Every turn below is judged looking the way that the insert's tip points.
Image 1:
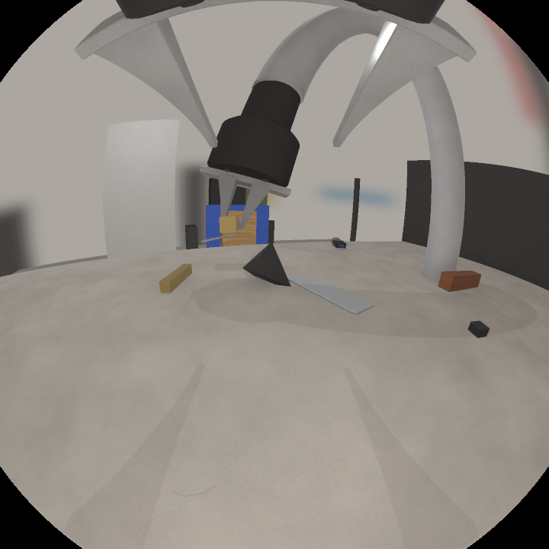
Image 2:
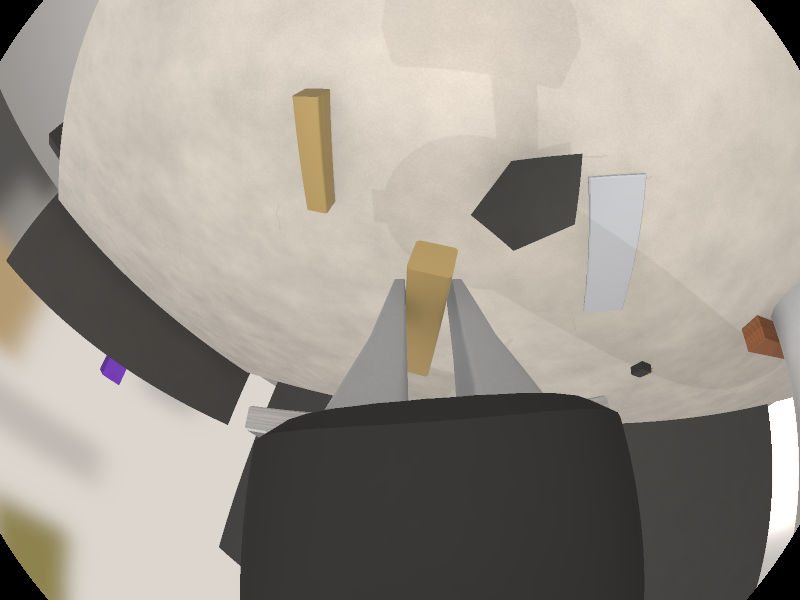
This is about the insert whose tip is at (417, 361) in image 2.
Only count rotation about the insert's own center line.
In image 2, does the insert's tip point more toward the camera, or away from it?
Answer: Away

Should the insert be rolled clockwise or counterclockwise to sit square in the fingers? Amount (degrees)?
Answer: 16 deg counterclockwise

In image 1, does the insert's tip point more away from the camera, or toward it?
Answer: Toward
